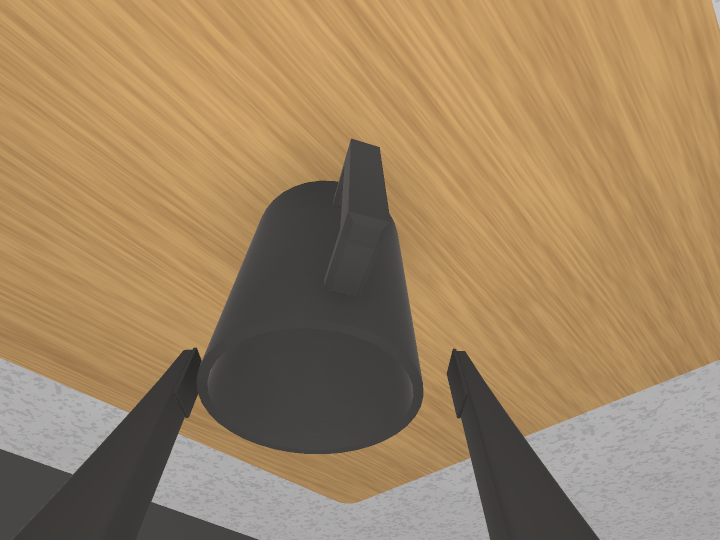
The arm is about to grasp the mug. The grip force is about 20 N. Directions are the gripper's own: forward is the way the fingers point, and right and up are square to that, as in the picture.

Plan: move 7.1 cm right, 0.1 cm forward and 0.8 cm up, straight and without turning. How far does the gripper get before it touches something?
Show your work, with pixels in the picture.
Path of the gripper's tip: (326, 360) to (524, 343)
Height above the table: 8.1 cm to 7.9 cm
After 0.3 cm, a finger hits the mug at (197, 391).
Answer: About 0.3 cm
